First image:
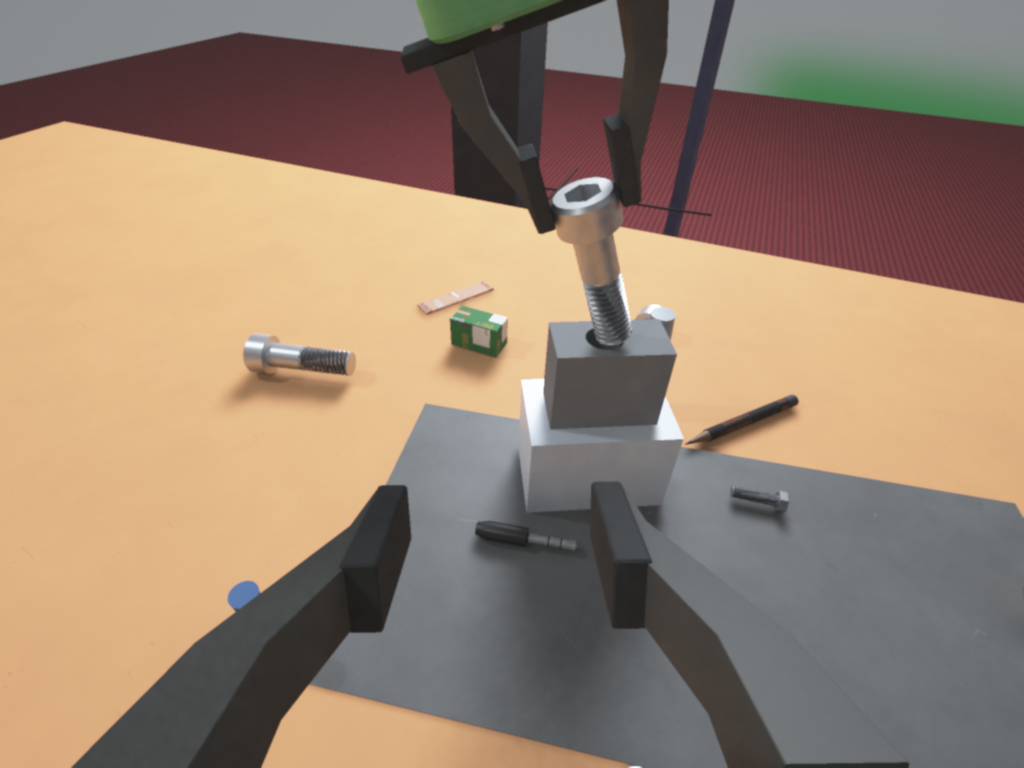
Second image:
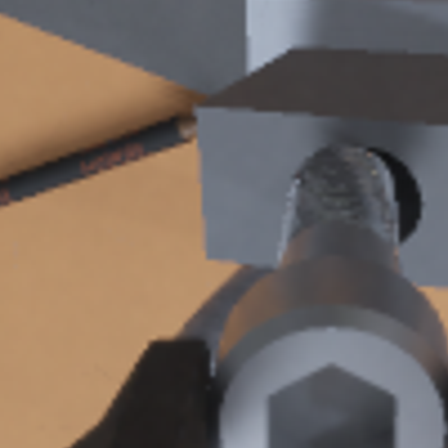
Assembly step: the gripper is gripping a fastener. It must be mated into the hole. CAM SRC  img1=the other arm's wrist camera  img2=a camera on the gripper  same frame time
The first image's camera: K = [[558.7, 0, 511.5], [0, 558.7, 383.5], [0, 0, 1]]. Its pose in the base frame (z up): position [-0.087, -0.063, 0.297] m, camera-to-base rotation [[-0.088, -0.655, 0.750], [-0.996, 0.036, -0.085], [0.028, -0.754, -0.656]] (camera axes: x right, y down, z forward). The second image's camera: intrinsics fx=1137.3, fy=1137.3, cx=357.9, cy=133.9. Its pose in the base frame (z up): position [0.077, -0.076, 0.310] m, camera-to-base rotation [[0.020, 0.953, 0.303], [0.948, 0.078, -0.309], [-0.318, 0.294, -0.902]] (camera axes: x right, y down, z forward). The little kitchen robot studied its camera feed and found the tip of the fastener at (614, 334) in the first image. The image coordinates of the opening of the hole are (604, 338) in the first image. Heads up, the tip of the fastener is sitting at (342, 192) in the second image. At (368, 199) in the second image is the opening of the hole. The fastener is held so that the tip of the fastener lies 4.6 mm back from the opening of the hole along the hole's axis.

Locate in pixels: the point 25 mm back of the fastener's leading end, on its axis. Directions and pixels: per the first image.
(605, 297)
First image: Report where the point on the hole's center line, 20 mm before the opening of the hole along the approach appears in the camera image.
(610, 307)
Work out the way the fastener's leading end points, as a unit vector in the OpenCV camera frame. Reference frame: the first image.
[0.29, 0.70, 0.66]
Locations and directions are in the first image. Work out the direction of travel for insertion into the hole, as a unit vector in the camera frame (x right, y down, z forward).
[-0.03, 0.75, 0.66]
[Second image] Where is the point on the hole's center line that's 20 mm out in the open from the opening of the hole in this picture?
(333, 238)
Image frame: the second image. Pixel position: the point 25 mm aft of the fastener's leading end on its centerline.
(340, 243)
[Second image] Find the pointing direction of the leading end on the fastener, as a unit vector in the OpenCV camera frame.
[0.00, -0.29, 0.96]
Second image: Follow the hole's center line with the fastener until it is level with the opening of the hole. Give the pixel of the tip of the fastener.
(350, 184)
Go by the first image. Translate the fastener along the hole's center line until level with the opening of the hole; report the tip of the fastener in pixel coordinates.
(612, 341)
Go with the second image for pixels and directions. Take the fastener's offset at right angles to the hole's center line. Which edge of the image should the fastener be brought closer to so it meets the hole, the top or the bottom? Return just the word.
bottom
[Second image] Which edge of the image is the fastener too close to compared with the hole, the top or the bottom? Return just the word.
top
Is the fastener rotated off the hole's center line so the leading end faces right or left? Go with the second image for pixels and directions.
Left
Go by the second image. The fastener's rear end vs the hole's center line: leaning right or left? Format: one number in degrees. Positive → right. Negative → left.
18
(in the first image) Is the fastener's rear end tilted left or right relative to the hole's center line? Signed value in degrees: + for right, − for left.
-17
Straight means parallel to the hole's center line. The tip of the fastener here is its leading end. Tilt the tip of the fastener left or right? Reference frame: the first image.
Left
